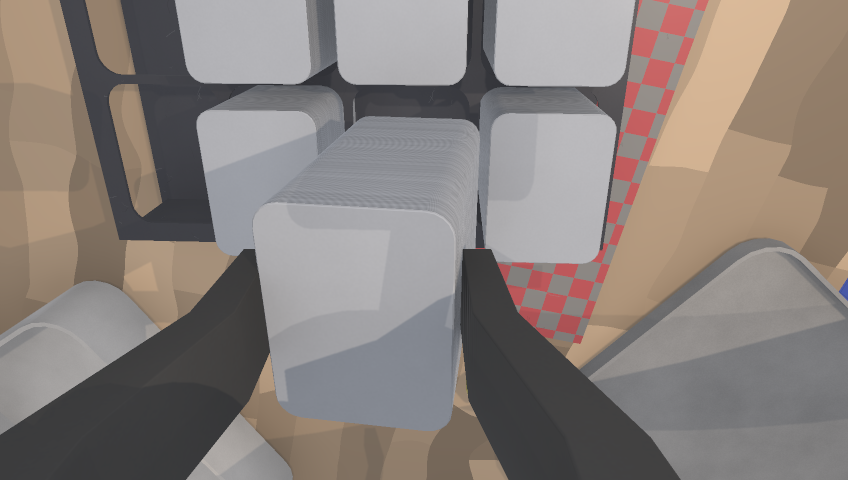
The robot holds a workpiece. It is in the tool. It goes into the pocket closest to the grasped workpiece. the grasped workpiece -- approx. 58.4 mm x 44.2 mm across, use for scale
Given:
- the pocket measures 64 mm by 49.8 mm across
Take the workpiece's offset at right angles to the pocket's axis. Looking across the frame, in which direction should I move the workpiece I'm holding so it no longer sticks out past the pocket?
To the left.
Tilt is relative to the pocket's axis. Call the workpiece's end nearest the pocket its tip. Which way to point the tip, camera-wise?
Away from the camera.
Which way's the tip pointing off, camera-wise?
Toward the camera.
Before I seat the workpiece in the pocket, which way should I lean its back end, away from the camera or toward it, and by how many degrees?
Toward the camera, by 2 degrees.
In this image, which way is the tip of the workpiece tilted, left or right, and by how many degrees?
Right, 5 degrees
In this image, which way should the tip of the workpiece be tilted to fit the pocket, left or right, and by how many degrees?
Left, 5 degrees
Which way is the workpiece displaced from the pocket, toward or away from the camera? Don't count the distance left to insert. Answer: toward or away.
toward
